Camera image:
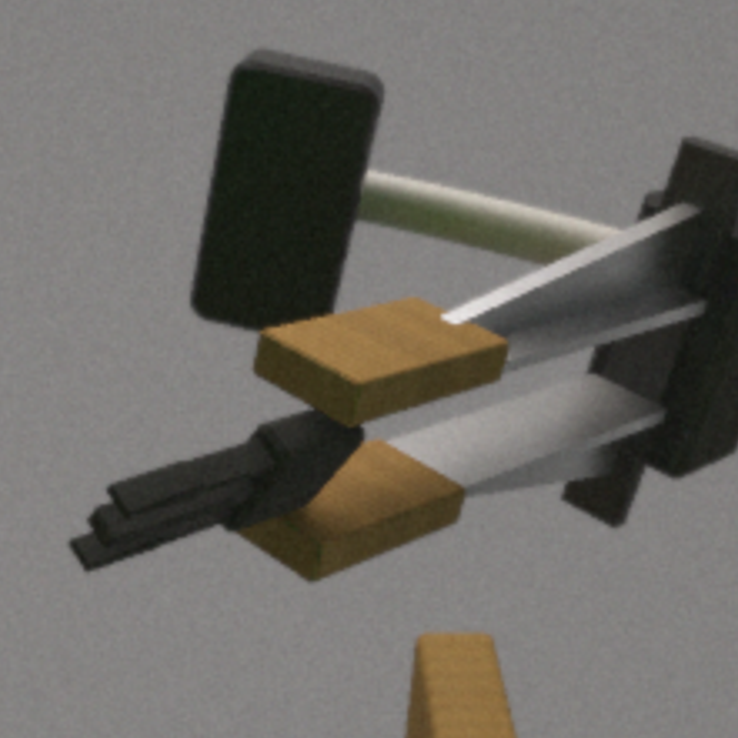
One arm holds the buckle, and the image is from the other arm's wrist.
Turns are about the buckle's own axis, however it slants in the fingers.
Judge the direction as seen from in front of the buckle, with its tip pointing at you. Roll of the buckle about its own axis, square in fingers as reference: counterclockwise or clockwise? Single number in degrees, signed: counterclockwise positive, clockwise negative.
-26
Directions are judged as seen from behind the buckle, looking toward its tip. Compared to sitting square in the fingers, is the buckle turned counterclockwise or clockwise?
counterclockwise
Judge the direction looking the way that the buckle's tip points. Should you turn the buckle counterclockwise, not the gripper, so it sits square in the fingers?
no
